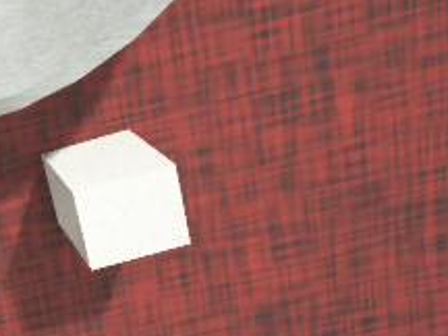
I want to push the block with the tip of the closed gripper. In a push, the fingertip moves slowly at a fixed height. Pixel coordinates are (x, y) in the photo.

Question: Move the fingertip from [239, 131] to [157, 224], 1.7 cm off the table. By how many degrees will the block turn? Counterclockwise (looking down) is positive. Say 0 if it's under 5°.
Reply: -18
